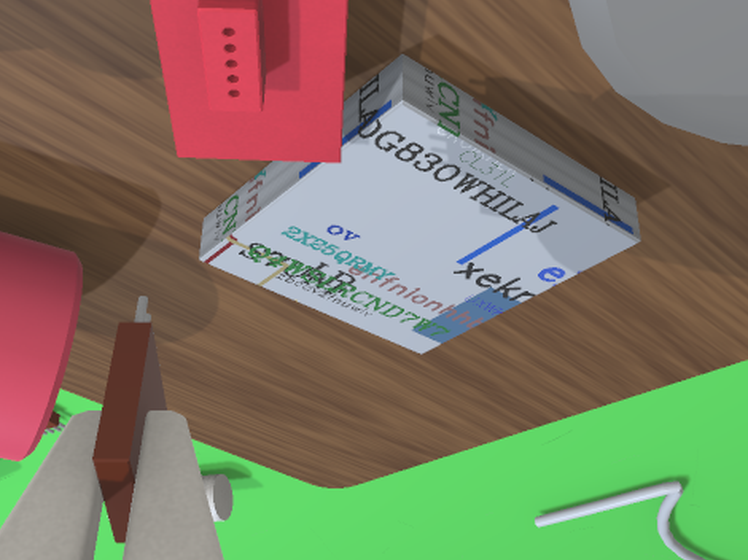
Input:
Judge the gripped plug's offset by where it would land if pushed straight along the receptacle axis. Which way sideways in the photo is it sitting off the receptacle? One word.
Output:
left
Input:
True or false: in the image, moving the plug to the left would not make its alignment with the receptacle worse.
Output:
False
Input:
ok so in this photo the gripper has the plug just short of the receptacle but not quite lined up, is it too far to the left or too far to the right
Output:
too far to the left
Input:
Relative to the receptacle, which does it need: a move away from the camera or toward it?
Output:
toward
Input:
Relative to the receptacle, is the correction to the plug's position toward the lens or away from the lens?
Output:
Toward the lens
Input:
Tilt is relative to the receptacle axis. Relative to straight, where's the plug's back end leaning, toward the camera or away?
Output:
It's leaning toward the camera.
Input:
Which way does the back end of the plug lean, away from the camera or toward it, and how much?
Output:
Toward the camera, 15 degrees.
